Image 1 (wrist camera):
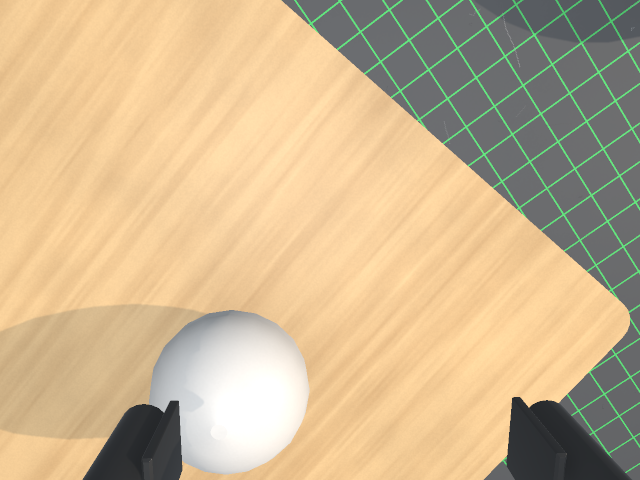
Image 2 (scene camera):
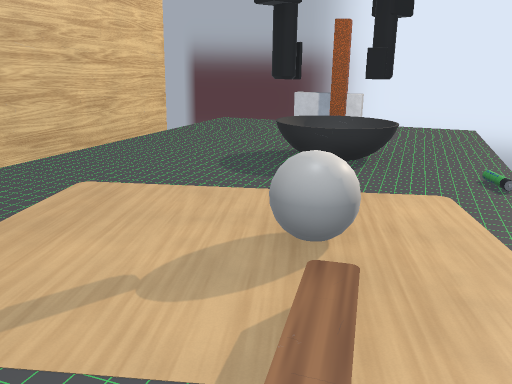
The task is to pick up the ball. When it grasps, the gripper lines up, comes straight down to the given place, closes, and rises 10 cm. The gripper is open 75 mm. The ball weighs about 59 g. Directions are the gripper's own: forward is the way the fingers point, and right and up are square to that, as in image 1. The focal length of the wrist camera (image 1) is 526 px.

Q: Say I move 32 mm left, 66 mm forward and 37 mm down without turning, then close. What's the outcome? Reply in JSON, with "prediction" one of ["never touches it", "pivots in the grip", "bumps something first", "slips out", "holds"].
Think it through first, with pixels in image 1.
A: Open fingertips: (138, 426) and (345, 424)
Their height above the table: 33 mm
Way in: clear.
The fingers overlap it by 24 mm from their tips.
Width at the pads: 55 mm
Once gripped, the pads press on it about 15° from head-on.
Weight: about 59 g
Center of mass: (231, 388), 12 mm horizontally from the middle of where it's gripped
The pads can hold that.
Answer: {"prediction": "holds"}

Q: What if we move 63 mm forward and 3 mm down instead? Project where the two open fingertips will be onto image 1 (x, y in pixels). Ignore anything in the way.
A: (222, 340) and (439, 339)

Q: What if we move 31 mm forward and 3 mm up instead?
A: (204, 362) and (467, 360)

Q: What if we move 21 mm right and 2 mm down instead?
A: (275, 442) and (598, 438)
